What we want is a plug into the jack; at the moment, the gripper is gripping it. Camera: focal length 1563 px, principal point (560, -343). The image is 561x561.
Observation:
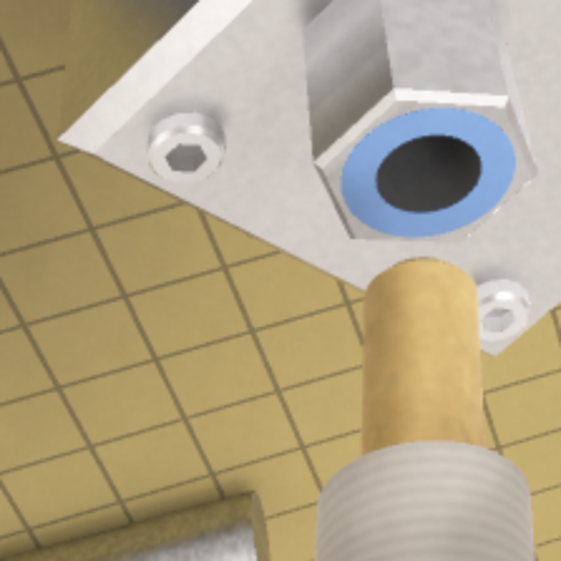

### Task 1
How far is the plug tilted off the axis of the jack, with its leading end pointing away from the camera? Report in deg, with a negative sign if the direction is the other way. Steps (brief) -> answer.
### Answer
Leading end at (420, 282)
10 mm back along its center line: (424, 481)
If it were straight, that would be at (448, 469)
The difference has a component of 7.0 px further from the camera
At about 14.33 px/mm, that's 7.0 / 14.33 = 0.5 mm
Its back end leans asin(0.5 / 10) = 3° that way, so its leading end points nearer to the camera
Final answer: -3
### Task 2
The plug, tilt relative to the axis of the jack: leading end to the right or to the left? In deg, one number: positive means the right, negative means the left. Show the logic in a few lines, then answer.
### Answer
Leading end at (420, 282)
10 mm back along its center line: (424, 481)
If it were straight, that would be at (448, 469)
The difference has a component of 26.1 px to the left
At about 23.35 px/mm, that's 26.1 / 23.35 = 1.1 mm
Its back end leans asin(1.1 / 10) = 6° that way, so its leading end points to the right
Final answer: 6
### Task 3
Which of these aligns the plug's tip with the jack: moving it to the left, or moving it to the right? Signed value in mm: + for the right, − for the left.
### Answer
1.3
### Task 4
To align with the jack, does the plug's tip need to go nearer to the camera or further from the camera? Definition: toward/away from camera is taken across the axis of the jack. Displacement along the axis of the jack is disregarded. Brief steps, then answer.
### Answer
Leading end at (420, 282), jack at (429, 173)
Gap along the axis ≈ 9.6 mm
Pushed straight in, it lands at (399, 138)
Its miss has a component of 40.9 px nearer to the camera
Scale that way ≈ 13.19 px/mm
Offset = 40.9 / 13.19 = 3.1 mm
Final answer: further
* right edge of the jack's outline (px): (481, 163)
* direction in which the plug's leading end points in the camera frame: [-0.09, -0.53, 0.85]
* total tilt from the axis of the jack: 7°
